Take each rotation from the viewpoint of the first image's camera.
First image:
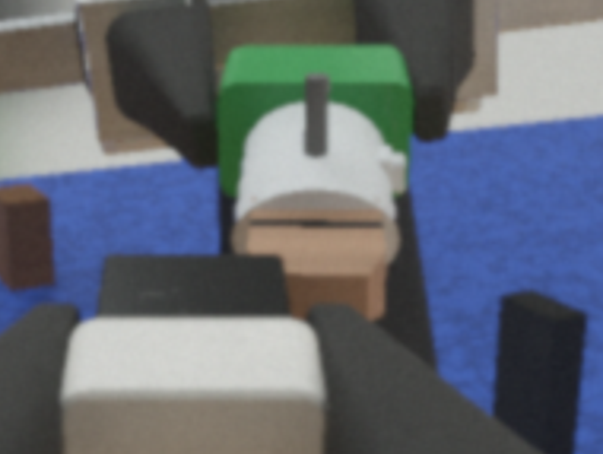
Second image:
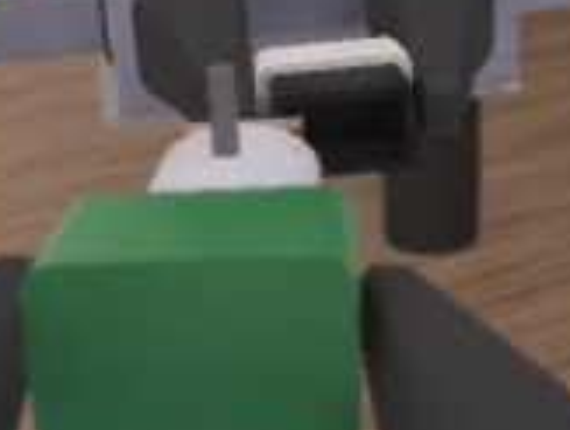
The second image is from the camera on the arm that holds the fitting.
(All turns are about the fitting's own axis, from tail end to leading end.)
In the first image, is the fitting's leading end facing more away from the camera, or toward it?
Toward
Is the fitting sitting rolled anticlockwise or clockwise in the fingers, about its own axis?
Clockwise
